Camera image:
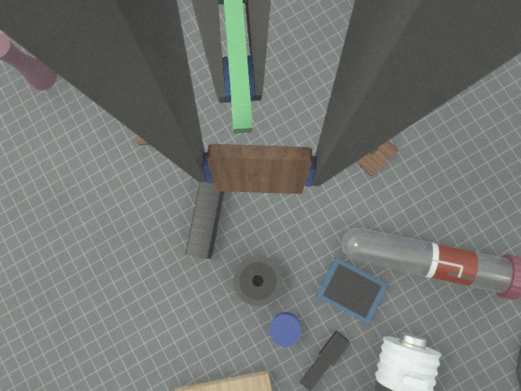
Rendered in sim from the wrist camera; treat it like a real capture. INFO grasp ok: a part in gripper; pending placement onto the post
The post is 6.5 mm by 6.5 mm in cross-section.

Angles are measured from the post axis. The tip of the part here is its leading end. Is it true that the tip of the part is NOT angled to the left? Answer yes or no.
yes
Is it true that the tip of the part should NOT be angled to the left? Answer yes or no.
no
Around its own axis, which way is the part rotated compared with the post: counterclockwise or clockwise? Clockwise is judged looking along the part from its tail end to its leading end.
counterclockwise
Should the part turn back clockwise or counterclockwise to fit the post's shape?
clockwise
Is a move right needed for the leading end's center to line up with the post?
no
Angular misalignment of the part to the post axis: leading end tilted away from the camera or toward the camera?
away
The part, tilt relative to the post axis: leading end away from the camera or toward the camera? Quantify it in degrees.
away, 12°
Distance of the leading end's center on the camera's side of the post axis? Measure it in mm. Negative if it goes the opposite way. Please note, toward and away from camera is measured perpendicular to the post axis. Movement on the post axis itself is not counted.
-2
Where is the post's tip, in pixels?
(243, 130)
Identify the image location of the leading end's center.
(259, 164)
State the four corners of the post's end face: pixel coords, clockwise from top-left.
(233, 129), (252, 127), (251, 132), (233, 133)
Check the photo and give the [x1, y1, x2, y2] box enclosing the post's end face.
[233, 127, 252, 133]
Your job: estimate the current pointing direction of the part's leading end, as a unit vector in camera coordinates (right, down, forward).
[0.03, -0.95, 0.31]
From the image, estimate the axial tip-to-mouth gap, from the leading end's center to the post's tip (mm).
12 mm
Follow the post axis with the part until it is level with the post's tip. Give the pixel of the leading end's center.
(256, 131)
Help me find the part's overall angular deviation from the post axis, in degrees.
14°
